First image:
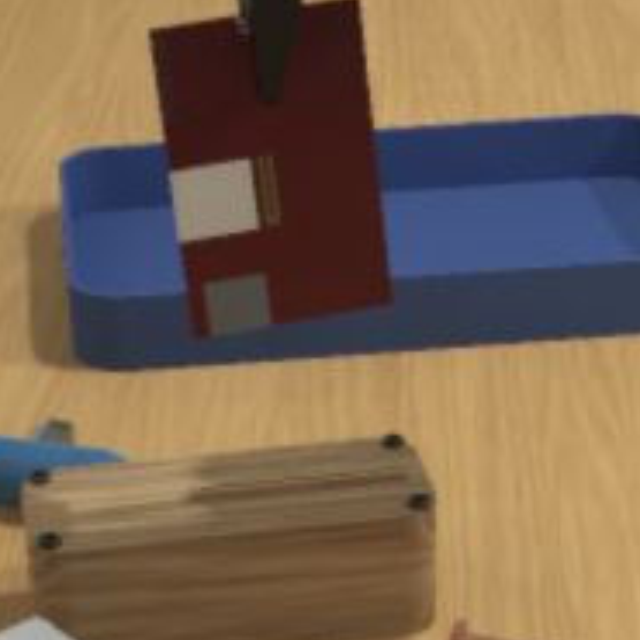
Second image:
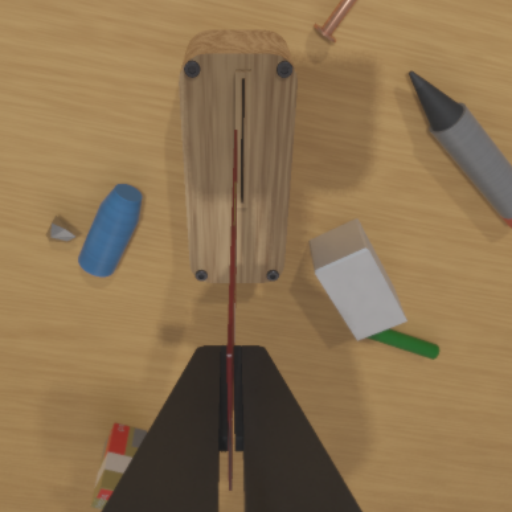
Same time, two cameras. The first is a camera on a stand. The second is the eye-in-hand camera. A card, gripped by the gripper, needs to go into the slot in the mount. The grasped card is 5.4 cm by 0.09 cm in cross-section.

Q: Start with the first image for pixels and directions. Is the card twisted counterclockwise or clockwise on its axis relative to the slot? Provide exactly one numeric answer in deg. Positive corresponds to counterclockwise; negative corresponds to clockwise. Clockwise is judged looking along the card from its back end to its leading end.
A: 0

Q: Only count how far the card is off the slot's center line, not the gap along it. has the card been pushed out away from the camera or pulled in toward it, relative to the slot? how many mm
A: pushed out away from the camera, 2.9 mm

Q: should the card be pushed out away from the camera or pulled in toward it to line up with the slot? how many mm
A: pulled in toward the camera, 2.9 mm

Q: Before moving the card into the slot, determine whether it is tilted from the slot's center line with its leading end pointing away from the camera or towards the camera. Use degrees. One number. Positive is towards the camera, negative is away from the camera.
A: 0

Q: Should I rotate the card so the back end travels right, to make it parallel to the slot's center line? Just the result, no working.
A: Yes

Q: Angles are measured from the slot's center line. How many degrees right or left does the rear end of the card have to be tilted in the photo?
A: 5° right.
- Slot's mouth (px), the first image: (299, 477)
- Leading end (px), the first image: (293, 321)
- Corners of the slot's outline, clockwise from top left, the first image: (204, 486), (393, 466), (394, 469), (205, 488)
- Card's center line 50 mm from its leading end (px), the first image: (271, 146)
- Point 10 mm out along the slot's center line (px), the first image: (299, 444)
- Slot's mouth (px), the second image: (242, 145)
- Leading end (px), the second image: (235, 201)
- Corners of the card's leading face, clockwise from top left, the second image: (234, 133), (237, 133), (236, 258), (234, 258)
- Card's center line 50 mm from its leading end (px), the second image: (233, 310)
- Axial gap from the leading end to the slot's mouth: 4.52 cm
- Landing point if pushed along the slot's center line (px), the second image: (235, 145)
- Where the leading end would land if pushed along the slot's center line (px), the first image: (297, 472)

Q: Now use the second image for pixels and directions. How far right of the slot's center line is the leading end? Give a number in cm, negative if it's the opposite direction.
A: -0.29

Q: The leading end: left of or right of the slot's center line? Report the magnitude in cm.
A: Left, 0.29 cm

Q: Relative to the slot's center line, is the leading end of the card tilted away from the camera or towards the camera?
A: Towards
